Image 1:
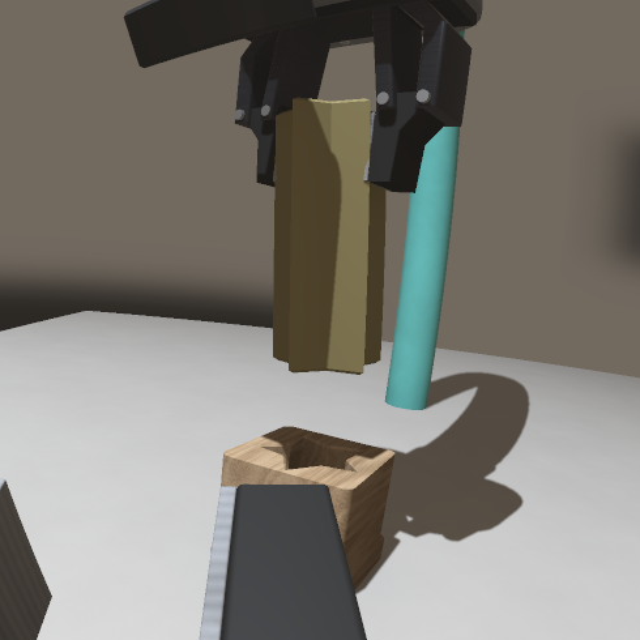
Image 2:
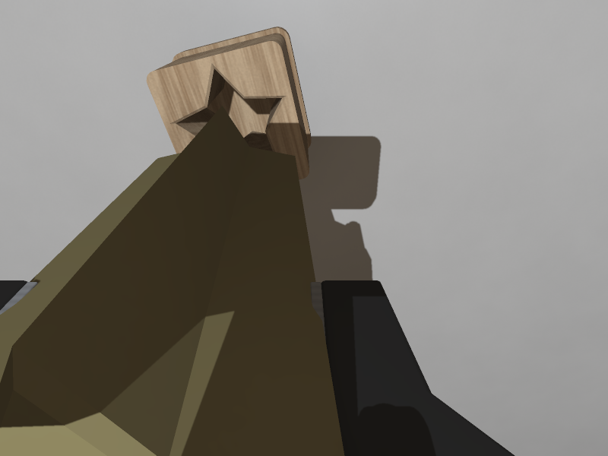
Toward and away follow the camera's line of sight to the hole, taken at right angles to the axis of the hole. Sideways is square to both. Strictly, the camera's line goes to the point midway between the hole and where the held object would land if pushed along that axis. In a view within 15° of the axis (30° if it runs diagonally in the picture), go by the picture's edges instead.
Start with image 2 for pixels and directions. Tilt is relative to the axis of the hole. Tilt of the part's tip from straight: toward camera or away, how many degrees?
Away, 6°
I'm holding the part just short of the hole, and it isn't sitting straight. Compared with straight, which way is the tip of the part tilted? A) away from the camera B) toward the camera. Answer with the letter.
A
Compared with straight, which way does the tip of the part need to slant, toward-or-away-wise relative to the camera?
Toward the camera
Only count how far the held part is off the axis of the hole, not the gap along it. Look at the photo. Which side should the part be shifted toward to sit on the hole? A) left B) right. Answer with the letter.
A
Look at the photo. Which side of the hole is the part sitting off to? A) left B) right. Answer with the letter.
B
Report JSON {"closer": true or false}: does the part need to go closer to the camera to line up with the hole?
{"closer": true}
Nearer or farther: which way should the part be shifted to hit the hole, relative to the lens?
Nearer
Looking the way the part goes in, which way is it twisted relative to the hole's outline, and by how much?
Clockwise, 13°
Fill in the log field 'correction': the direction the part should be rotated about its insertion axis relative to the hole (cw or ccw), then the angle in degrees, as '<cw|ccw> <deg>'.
ccw 13
